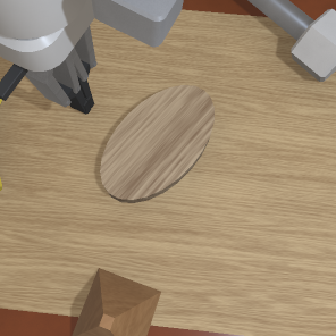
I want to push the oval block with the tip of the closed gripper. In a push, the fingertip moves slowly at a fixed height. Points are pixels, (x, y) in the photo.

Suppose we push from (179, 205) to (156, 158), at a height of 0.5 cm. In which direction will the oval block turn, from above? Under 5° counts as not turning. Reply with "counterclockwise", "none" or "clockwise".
clockwise

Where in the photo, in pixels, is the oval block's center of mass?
(159, 141)

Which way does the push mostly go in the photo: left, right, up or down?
up
